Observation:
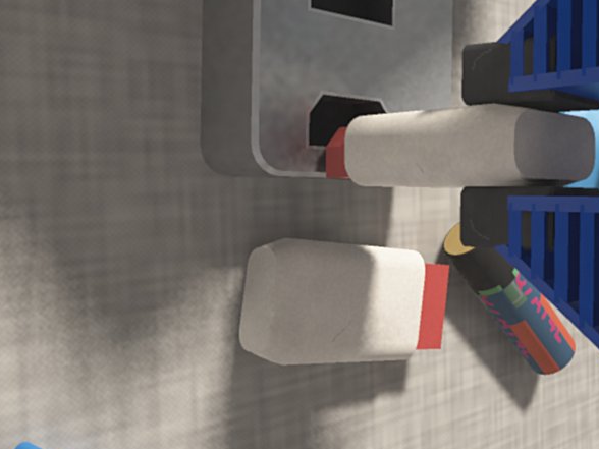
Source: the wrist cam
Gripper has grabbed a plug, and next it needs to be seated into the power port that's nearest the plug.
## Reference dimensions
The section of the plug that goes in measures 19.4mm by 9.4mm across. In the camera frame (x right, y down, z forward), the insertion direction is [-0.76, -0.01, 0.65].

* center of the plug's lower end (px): (367, 154)
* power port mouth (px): (351, 123)
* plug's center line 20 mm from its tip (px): (438, 151)
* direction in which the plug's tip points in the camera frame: [-0.74, -0.01, 0.67]
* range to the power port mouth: 15.4 cm
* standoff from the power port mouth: 2.4 mm
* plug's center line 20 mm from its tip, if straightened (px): (440, 152)
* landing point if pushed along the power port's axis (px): (359, 154)
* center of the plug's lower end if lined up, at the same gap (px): (359, 122)
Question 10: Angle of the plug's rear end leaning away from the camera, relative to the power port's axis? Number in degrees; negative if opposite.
-1
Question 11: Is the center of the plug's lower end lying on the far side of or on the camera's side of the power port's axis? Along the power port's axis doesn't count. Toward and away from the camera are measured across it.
far side
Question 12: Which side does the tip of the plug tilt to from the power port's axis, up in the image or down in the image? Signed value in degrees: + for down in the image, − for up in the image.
0
